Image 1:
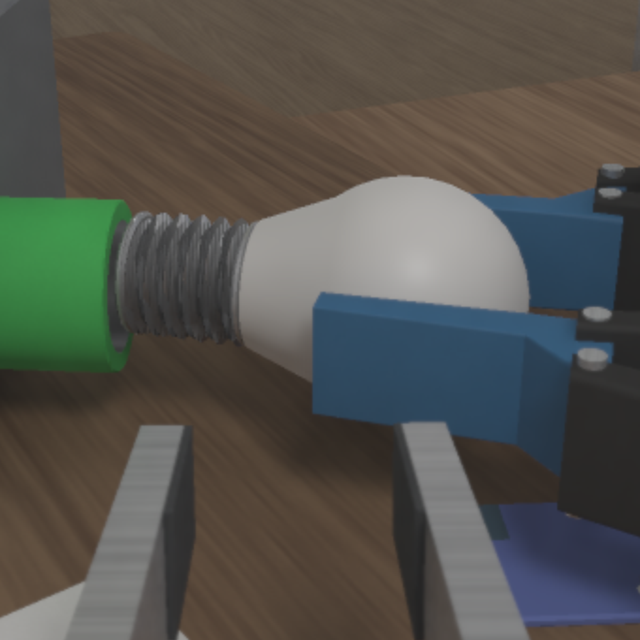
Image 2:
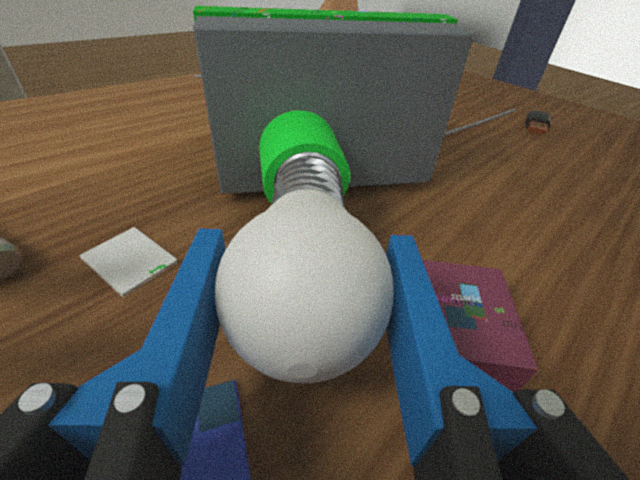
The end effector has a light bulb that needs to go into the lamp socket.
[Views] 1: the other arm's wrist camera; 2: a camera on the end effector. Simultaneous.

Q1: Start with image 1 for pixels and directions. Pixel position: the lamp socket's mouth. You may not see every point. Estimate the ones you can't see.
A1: (121, 286)
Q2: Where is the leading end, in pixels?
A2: (135, 271)
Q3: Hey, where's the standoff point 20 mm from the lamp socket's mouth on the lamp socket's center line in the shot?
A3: (217, 289)
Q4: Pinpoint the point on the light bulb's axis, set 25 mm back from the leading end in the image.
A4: (252, 283)
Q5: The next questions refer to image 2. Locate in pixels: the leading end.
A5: (309, 179)
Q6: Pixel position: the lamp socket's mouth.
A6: (307, 182)
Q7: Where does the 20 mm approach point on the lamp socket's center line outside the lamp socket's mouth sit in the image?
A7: (315, 212)
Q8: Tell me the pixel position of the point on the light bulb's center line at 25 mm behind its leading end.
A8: (307, 219)
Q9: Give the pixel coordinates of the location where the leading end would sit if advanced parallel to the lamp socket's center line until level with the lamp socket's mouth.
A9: (307, 175)
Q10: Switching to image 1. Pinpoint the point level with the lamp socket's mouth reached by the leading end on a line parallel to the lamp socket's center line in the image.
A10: (120, 271)
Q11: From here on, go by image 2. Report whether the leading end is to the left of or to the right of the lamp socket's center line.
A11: right
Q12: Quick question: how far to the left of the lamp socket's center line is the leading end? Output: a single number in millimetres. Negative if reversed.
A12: -1
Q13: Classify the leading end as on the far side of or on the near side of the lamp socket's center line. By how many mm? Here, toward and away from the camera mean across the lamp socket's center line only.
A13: 3 mm to the near side
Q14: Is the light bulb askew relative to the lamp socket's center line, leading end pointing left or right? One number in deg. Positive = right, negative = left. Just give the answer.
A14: 9
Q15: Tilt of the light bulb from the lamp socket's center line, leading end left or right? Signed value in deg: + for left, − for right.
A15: -9
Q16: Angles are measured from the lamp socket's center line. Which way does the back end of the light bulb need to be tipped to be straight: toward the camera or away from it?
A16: The back end needs to be tipped away from the camera.
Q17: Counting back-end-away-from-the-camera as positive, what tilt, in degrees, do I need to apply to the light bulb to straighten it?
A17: 3 degrees
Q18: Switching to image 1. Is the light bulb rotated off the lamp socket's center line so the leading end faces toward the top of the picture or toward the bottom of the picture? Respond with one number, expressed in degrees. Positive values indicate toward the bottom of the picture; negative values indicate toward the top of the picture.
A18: -4
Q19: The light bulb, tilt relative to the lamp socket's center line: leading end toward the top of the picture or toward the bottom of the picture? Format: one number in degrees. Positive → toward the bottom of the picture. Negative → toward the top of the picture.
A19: -4
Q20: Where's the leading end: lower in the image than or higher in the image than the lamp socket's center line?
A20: higher
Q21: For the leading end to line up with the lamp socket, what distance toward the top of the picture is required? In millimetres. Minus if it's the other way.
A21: -3
